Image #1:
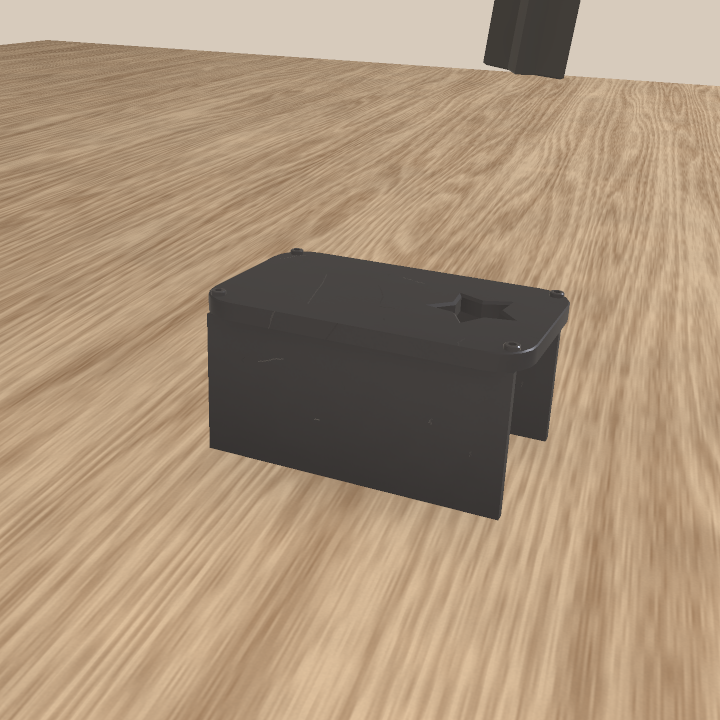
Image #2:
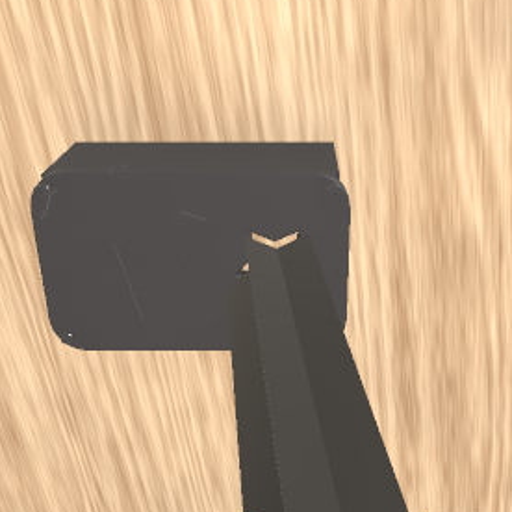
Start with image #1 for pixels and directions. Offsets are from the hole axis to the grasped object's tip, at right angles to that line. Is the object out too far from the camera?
Yes
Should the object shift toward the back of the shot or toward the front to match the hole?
Toward the front
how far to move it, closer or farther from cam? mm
closer, 22 mm
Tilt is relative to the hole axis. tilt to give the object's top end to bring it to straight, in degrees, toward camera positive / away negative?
-2°
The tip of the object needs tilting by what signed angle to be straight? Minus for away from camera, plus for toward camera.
+2°
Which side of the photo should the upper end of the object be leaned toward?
The left.
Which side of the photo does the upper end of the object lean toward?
The right.
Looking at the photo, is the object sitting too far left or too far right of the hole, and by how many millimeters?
Too far right, 8 mm
